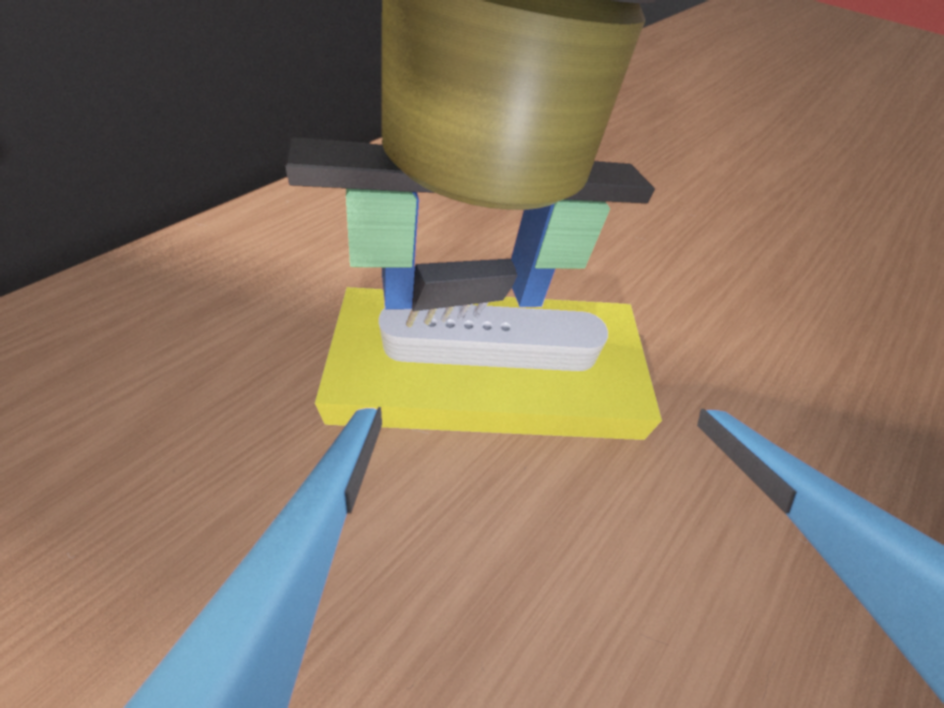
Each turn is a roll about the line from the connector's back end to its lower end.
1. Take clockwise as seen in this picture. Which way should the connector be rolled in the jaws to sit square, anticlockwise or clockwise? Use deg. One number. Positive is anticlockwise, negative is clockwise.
-15
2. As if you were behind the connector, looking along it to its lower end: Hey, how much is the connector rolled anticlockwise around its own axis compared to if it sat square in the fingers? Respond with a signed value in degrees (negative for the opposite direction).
15
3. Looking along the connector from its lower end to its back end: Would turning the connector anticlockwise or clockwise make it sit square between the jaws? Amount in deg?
15° anticlockwise
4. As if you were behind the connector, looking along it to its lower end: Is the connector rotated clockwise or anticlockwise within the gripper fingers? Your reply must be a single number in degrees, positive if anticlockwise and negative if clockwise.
15
